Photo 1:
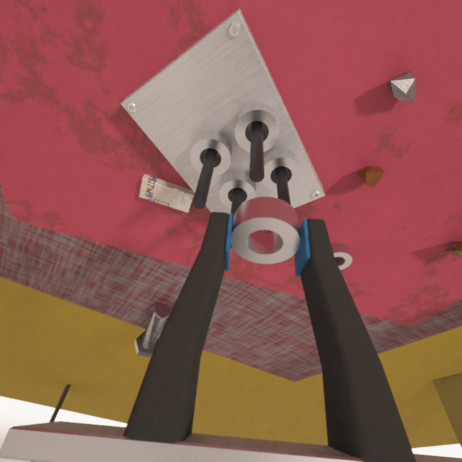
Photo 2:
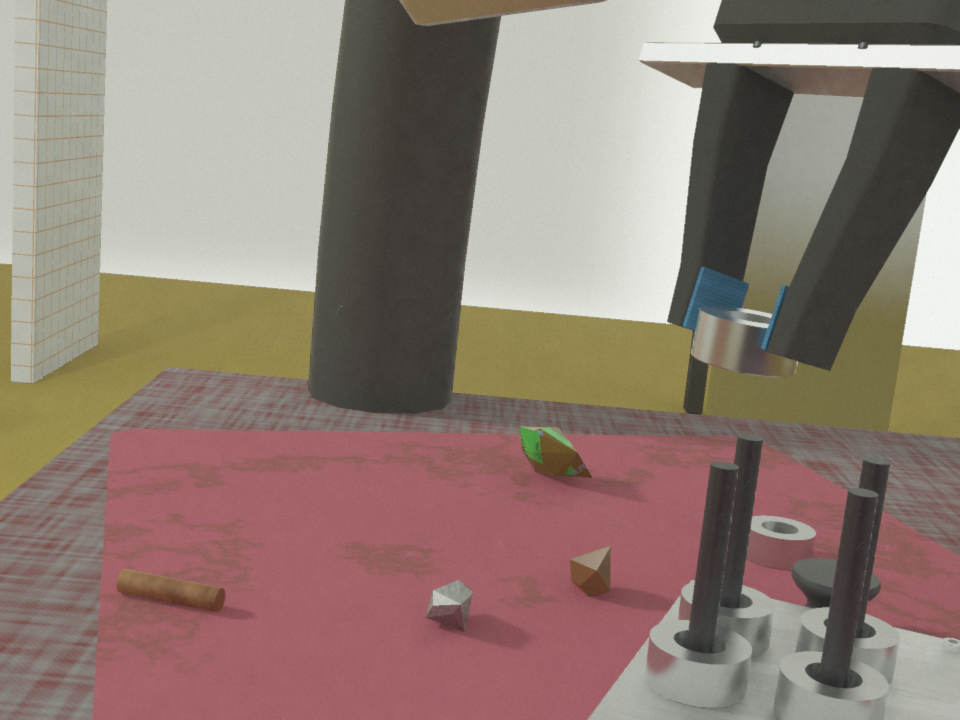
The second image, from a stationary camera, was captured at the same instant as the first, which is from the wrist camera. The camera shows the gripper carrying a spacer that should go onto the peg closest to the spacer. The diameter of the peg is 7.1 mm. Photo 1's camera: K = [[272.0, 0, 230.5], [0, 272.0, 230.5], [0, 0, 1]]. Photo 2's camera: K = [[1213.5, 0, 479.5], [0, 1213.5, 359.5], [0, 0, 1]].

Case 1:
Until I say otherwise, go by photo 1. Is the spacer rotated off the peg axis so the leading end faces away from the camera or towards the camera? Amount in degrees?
towards, 2°

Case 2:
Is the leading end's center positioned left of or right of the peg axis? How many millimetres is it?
right, 3.4 mm

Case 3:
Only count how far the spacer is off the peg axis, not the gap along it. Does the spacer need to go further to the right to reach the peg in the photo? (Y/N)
N

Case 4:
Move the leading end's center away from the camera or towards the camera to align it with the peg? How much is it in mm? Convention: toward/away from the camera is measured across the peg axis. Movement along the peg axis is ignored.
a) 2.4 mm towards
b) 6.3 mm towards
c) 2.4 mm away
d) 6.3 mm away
b

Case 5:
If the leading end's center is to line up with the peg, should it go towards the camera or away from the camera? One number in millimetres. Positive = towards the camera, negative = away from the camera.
6.3

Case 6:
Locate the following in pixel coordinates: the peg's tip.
[256, 175]

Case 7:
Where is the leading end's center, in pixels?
[265, 221]

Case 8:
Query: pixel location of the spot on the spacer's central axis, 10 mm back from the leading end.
[264, 238]

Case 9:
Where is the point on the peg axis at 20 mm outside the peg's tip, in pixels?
[256, 201]

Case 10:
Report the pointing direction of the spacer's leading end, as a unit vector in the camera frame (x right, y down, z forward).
[0.11, -0.71, 0.69]

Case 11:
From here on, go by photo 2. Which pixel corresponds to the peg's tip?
[724, 465]

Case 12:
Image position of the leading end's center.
[742, 363]

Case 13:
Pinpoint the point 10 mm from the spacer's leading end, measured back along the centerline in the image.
[750, 325]

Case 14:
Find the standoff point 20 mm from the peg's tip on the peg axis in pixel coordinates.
[735, 388]

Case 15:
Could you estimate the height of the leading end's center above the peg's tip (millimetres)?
25.3 mm

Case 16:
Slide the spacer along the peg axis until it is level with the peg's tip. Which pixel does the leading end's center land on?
[729, 458]

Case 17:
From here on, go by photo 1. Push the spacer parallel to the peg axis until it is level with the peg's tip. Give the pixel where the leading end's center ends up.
[264, 186]
